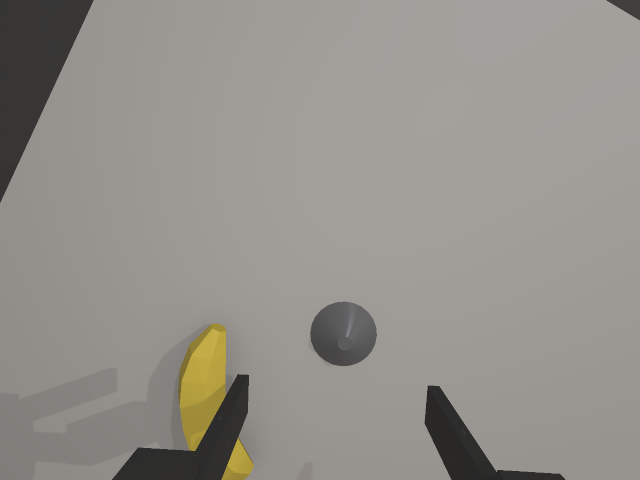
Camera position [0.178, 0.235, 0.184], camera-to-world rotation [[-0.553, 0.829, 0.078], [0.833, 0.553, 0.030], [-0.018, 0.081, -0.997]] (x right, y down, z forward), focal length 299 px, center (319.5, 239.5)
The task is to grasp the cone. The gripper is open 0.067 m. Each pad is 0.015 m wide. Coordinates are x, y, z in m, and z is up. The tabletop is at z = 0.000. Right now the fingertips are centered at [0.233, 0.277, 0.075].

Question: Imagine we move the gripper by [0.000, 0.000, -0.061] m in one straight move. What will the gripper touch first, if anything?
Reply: Nothing

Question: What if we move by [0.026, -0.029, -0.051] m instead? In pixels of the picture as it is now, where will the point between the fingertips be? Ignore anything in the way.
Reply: [264, 350]

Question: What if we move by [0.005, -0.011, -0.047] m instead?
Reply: [310, 341]
